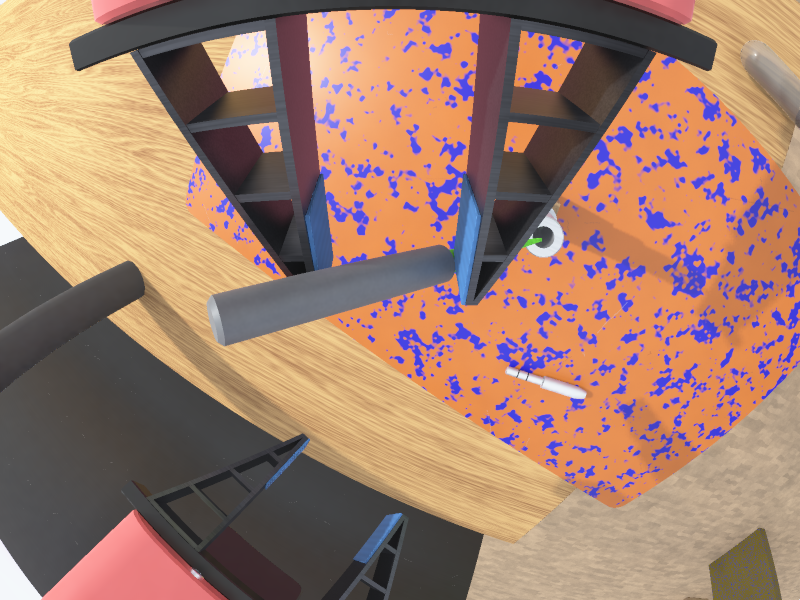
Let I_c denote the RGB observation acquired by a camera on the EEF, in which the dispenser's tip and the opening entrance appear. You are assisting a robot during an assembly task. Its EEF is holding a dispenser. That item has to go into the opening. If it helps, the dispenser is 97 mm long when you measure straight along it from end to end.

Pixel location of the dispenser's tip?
(540, 239)

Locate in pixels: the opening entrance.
(543, 237)

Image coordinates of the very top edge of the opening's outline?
(544, 226)

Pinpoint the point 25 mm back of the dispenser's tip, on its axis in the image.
(492, 251)

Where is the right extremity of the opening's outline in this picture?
(554, 238)

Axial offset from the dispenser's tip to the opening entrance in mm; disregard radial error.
Unclear from nearly end-on: probably 2 to 16 mm. A look from the side would settle it.

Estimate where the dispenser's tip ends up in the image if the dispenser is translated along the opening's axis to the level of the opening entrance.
(539, 235)

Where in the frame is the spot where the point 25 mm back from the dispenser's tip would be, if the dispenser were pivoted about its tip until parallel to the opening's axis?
(545, 255)

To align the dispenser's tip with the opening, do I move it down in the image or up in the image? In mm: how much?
0.5 mm down

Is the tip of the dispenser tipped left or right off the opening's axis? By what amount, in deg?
34 deg right

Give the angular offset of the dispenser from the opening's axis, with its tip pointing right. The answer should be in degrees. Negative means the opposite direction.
34
